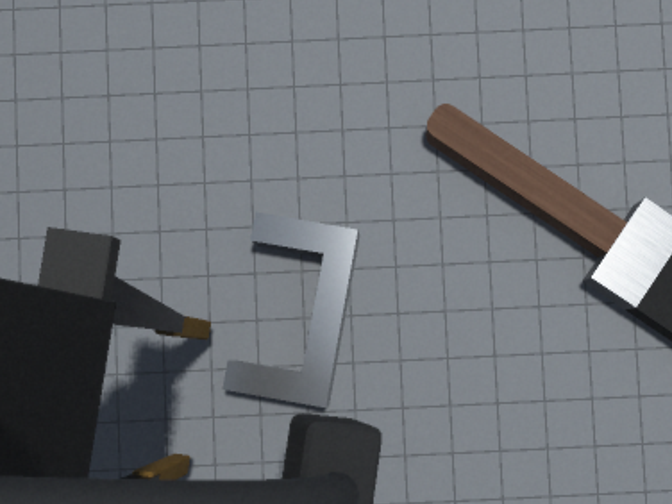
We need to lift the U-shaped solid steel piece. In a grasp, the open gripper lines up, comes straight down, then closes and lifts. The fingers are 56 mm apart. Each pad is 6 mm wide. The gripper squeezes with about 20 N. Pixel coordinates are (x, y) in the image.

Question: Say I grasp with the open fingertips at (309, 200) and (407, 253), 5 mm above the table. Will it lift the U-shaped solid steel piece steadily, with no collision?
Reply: No.
